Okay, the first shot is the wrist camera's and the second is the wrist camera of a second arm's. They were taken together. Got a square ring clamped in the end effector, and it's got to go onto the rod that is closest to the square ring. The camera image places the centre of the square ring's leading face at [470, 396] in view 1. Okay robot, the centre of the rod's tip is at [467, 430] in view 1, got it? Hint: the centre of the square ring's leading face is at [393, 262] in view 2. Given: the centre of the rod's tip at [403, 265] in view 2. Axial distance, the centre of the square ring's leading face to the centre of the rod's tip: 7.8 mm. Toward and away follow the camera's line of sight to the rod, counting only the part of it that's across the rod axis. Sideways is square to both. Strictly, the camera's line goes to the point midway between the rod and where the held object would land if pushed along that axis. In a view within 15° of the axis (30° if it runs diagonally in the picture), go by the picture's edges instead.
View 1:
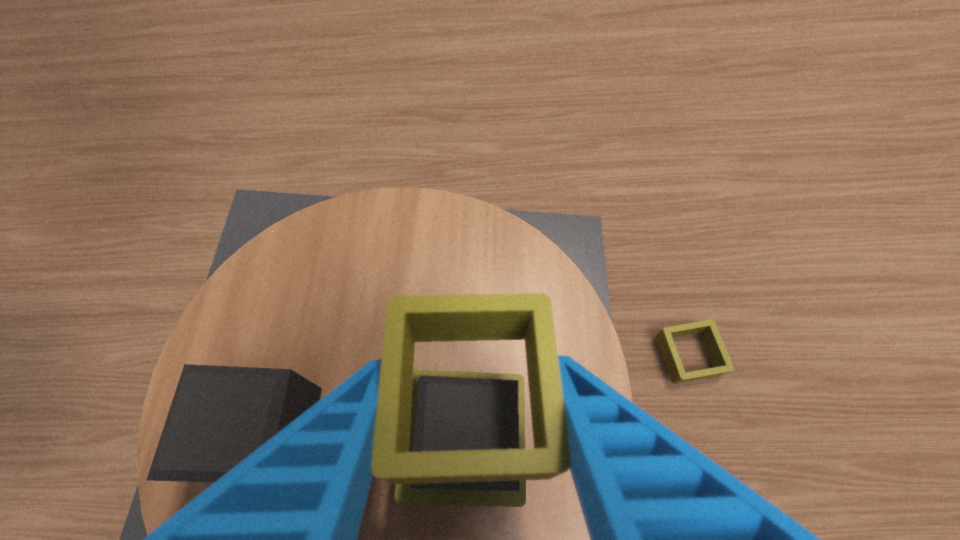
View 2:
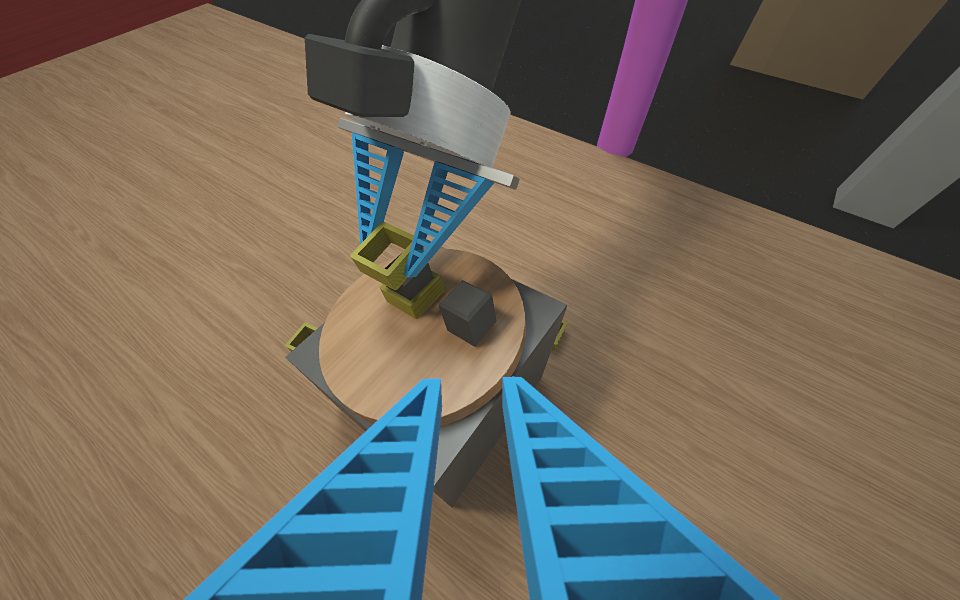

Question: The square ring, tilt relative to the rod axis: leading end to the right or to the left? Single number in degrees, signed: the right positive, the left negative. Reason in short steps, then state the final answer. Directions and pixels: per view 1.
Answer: Leading end at [470, 396]
10 mm back along its center line: [470, 383]
If it were straight, that would be at [474, 388]
The difference has a component of 4.1 px to the left
At about 5.53 px/mm, that's 4.1 / 5.53 = 0.7 mm
Its rear end leans asin(0.7 / 10) = 4° that way, so its leading end points to the right
=> 4
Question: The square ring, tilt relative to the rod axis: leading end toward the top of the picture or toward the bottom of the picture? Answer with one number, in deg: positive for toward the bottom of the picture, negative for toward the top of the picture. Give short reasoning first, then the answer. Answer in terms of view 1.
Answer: Leading end at [470, 396]
10 mm back along its center line: [470, 383]
If it were straight, that would be at [474, 388]
The difference has a component of 5.9 px toward the top of the picture
At about 5.69 px/mm, that's 5.9 / 5.69 = 1.0 mm
Its rear end leans asin(1.0 / 10) = 6° that way, so its leading end points toward the bottom of the picture
=> 6
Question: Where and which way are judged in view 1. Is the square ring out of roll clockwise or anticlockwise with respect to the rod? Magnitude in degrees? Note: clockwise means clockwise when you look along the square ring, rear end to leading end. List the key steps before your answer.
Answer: Across its leading end, its midline runs from [394, 398] to [546, 394]
Matched to the rod, that would run from [394, 394] to [547, 398]
So it's rolled about 3° anticlockwise
=> anticlockwise, 3°
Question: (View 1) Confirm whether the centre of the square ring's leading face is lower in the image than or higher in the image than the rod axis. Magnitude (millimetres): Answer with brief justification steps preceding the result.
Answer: Leading end at [470, 396], rod at [467, 430]
Gap along the axis ≈ 7.8 mm
Pushed straight on, it lands at [468, 401]
Its miss has a component of 28.6 px toward the top of the picture
Scale that way ≈ 4.9 px/mm
Offset = 28.6 / 4.9 = 5.8 mm
=> higher, 5.8 mm
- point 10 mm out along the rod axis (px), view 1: [471, 426]
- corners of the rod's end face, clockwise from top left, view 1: [427, 383], [511, 387], [511, 480], [419, 477]
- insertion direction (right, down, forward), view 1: [-0.09, 0.42, 0.91]
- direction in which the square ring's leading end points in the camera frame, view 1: [-0.01, 0.51, 0.86]
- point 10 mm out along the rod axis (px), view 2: [398, 254]
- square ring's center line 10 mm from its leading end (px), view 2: [388, 252]
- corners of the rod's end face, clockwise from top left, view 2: [383, 269], [403, 251], [423, 261], [403, 280]
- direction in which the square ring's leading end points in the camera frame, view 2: [0.12, 0.52, 0.85]
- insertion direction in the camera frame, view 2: [0.12, 0.62, 0.77]
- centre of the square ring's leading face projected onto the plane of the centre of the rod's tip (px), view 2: [397, 271]
